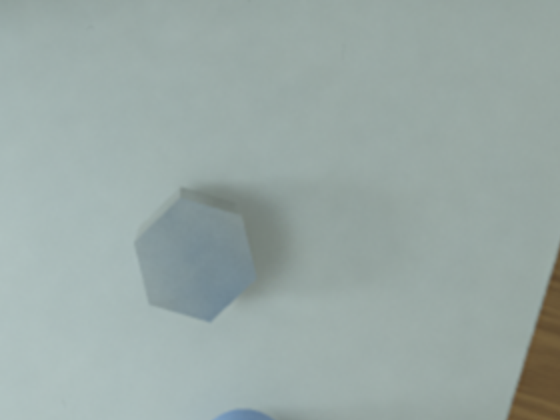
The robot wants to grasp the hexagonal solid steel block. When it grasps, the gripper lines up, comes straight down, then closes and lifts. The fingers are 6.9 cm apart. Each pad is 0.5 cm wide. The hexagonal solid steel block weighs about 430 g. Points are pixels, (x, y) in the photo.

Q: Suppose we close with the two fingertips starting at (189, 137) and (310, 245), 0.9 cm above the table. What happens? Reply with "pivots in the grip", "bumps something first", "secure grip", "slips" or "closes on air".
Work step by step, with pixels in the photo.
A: Way in: clear.
Between the pads: nothing. They close 0.6 cm to the side of it.
Answer: closes on air
